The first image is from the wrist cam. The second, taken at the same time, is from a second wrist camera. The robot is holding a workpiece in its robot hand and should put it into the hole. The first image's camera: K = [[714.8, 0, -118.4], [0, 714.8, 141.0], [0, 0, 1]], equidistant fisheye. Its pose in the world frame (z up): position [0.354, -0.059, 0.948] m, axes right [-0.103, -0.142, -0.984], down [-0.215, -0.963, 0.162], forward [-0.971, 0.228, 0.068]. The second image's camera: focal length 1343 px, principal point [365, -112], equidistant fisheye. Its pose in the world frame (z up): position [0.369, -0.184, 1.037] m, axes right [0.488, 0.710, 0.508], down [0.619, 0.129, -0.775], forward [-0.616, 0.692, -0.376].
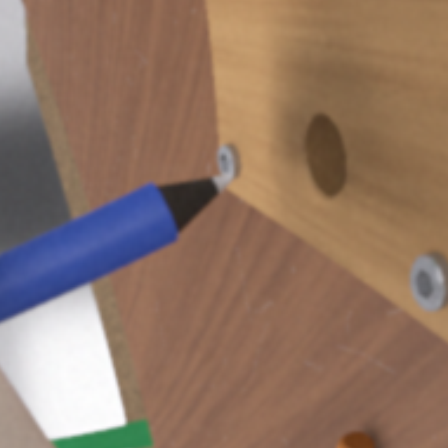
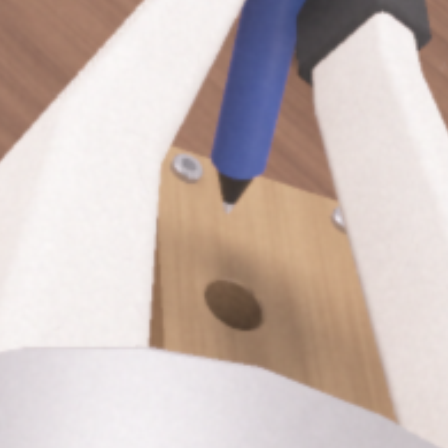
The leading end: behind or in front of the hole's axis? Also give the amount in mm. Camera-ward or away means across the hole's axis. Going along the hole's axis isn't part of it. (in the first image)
behind, 12.6 mm

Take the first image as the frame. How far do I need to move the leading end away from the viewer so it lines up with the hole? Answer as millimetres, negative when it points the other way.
-12.6

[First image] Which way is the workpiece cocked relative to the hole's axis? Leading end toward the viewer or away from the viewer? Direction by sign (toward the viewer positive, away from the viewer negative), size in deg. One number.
8.7

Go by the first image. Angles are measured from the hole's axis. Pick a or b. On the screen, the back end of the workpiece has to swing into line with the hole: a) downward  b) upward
b

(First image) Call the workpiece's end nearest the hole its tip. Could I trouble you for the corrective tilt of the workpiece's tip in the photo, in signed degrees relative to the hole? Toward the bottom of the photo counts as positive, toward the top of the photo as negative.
+15.4°
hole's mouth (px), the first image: [323, 156]
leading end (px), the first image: [231, 177]
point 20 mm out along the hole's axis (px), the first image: [177, 185]
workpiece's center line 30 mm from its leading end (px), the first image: [33, 274]
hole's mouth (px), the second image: [234, 303]
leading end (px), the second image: [227, 211]
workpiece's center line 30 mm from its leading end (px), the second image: [261, 57]
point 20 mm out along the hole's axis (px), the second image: [296, 221]
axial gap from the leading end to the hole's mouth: 7.7 mm
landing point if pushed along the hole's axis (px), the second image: [205, 242]
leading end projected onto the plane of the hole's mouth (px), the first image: [279, 167]

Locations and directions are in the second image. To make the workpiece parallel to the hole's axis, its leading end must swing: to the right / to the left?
left

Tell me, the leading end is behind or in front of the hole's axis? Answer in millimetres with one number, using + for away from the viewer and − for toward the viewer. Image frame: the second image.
8.3

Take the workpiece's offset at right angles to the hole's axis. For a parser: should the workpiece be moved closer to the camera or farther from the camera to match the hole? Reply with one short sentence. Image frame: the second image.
It should be moved closer to the camera.
